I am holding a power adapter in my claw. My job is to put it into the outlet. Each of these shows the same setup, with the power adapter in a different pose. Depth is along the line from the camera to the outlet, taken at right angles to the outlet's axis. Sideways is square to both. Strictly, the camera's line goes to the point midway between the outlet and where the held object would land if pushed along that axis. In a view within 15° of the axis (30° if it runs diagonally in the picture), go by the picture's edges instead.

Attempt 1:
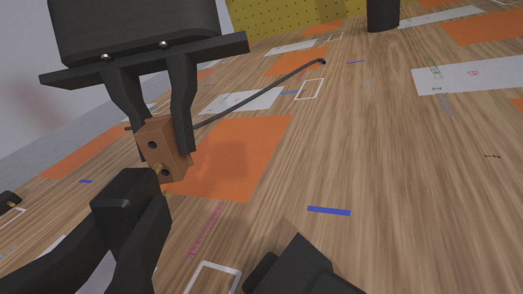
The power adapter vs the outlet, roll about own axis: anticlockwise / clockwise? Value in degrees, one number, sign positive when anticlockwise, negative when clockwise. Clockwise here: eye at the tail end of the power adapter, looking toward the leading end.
-9
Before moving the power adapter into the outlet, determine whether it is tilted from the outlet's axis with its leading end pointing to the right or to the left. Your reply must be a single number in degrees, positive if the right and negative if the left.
2

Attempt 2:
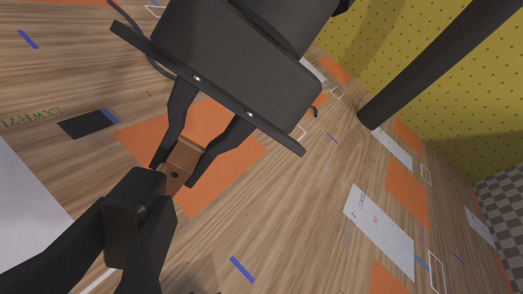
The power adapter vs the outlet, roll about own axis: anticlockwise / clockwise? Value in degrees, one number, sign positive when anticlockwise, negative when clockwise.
21
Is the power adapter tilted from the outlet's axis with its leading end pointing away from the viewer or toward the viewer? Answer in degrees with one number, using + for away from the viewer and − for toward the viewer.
12

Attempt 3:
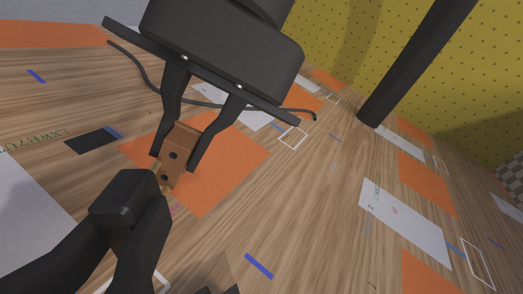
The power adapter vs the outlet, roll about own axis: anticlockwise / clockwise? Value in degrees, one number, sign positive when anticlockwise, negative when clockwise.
30
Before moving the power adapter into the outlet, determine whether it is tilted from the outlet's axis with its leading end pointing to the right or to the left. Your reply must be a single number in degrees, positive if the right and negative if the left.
-2
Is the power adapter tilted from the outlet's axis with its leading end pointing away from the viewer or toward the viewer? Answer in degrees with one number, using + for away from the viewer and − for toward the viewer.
-1
